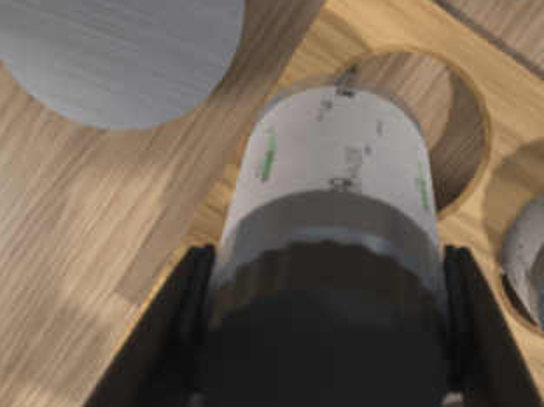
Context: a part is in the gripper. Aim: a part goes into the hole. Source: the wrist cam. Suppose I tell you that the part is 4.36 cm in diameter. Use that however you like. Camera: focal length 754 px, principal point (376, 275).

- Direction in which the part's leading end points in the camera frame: [-0.01, -0.60, 0.80]
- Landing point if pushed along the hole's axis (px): (342, 138)

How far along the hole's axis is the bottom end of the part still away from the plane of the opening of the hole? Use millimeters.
Hard to tell from nearly end-on: roughly 31 to 55 mm. A look from the side would help.
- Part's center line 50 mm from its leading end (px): (330, 274)
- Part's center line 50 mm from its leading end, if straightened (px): (329, 188)

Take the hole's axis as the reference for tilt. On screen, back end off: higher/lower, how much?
Lower, 20°

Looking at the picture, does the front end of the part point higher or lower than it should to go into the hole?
higher
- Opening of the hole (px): (399, 141)
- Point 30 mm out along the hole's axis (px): (405, 154)

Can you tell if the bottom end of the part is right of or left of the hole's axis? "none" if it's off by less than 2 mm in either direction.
Left

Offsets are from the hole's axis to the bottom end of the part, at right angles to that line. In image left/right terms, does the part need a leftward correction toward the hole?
No

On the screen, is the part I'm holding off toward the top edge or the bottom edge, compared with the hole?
top

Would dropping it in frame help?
Yes
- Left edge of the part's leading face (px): (258, 153)
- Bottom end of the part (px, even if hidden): (338, 153)
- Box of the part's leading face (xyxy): [258, 77, 418, 221]
